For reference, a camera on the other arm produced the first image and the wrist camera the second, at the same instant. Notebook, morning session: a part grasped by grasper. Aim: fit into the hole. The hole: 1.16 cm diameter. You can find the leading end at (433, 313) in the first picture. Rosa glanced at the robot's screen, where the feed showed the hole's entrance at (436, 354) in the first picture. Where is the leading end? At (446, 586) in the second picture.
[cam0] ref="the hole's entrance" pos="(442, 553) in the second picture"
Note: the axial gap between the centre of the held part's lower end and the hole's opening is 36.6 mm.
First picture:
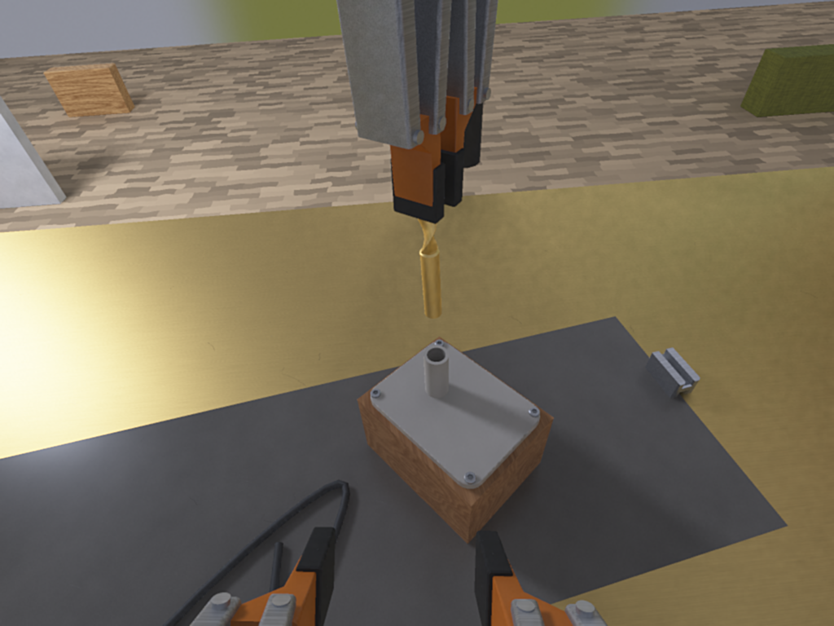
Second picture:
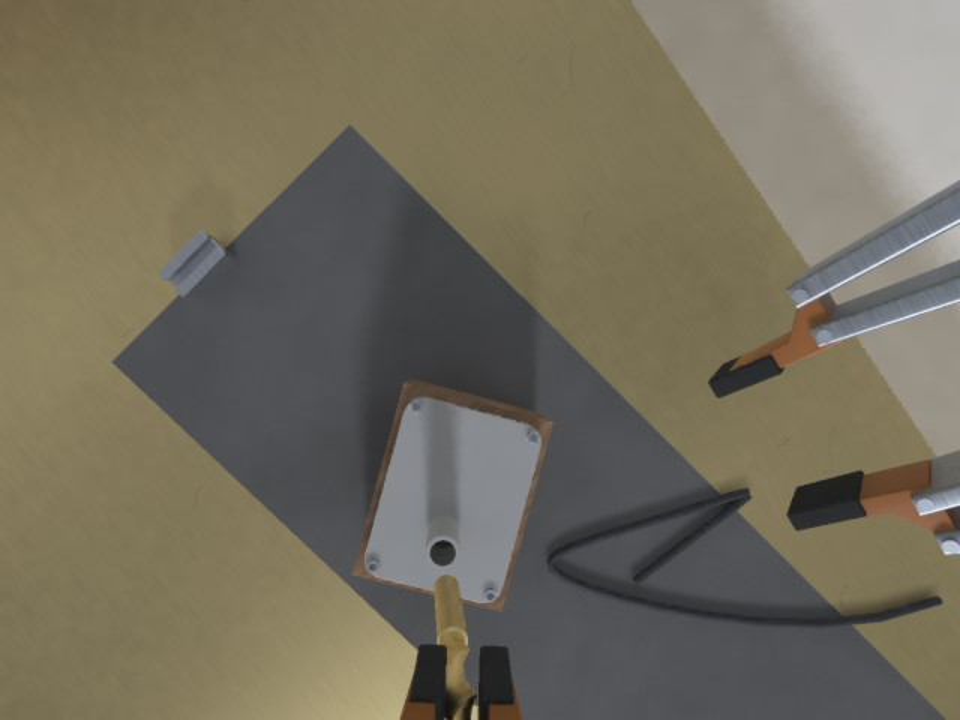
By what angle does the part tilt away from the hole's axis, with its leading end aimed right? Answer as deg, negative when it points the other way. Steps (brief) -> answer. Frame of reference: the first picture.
Leading end at (433, 313)
50 mm back along its center line: (428, 242)
If it were straight, that would be at (431, 239)
The difference has a component of 2.7 px left
At about 2.08 px/mm, that's 2.7 / 2.08 = 1.3 mm
Its tail end leans asin(1.3 / 50) = 1° that way, so its leading end points right
Answer: 1
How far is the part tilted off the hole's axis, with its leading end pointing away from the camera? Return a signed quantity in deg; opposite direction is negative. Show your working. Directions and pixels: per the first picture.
If it were straight, the part would be seen about 45° from end-on
It's seen about 43° from end-on
Its tail end leans 45 - 43 = 2° closer to the camera, so its leading end points farther from the camera
Answer: 2
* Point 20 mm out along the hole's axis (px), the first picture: (435, 332)
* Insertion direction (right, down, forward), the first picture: [0.04, 0.71, 0.70]
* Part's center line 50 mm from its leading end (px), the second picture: (454, 651)
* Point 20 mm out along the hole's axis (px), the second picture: (442, 569)
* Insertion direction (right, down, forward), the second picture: [-0.05, -0.02, 1.00]
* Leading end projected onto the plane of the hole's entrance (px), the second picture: (446, 554)
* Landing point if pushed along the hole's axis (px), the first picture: (434, 356)
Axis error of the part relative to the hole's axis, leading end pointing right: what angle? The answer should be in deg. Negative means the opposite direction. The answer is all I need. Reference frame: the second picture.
-3
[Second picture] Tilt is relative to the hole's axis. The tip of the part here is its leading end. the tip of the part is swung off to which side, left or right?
left
